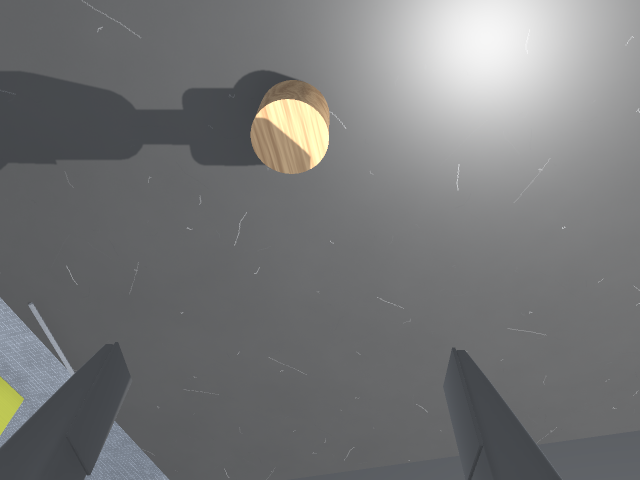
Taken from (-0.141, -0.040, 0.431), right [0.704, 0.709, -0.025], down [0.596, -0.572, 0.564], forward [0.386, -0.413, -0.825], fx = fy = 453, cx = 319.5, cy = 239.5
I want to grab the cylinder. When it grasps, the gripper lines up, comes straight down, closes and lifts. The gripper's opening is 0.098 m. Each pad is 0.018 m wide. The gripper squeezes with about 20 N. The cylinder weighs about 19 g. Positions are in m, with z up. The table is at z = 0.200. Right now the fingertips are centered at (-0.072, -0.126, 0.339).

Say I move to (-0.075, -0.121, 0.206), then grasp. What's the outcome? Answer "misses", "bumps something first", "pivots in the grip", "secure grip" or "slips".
slips
